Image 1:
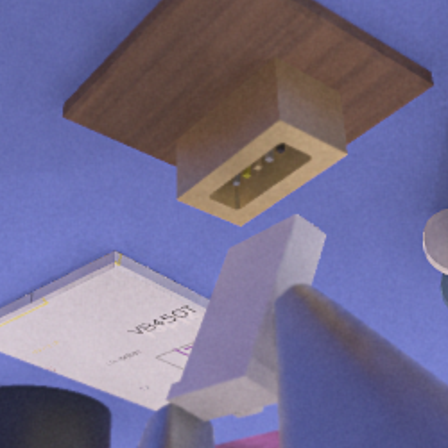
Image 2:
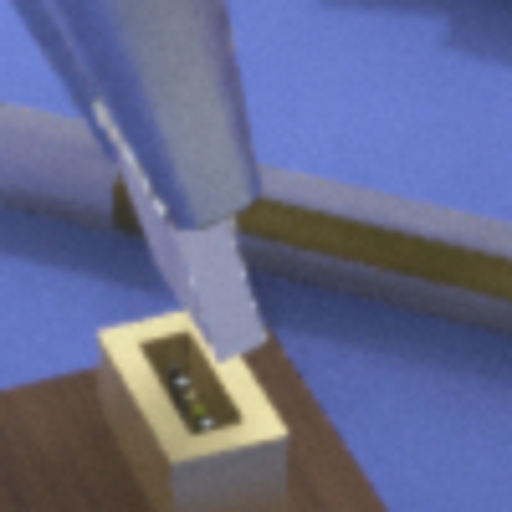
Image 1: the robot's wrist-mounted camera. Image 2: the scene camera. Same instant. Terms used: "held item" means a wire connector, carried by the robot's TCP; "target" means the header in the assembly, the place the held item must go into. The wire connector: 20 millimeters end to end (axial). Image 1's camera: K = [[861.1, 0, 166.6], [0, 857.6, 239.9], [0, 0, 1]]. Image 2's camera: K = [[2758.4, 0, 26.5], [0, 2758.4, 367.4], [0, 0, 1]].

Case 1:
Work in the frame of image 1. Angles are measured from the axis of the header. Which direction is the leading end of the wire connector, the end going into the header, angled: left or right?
right

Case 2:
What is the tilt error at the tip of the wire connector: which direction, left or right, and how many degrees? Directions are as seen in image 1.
Right, 18.7°

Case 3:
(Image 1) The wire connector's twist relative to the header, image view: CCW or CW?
CCW

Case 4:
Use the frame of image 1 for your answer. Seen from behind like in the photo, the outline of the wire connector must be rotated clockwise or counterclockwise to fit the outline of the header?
clockwise

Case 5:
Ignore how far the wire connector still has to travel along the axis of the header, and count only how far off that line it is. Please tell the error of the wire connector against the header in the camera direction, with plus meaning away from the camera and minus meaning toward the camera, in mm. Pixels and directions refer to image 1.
+1.3 mm

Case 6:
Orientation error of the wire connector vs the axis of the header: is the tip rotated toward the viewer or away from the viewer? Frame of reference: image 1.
Away

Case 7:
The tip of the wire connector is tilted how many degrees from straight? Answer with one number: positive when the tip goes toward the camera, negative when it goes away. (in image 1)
-3.7°
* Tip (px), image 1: (275, 240)
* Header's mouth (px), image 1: (258, 178)
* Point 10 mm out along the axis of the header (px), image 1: (263, 251)
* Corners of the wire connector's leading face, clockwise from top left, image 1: (227, 247), (297, 211), (328, 233), (256, 267)
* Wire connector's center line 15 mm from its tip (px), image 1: (237, 354)
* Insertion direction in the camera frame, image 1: [0.01, -0.85, 0.53]
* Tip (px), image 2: (211, 301)
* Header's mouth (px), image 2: (190, 381)
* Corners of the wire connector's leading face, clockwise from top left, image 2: (155, 262), (202, 238), (269, 342), (220, 367)
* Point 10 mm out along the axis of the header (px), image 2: (188, 287)
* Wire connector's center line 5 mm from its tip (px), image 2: (198, 265)
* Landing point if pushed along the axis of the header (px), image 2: (212, 375)
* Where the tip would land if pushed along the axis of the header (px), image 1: (271, 183)

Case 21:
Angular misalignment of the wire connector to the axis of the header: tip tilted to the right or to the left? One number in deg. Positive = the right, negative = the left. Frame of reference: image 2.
11.4

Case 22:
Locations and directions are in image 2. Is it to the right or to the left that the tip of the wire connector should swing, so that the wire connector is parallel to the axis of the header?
Left
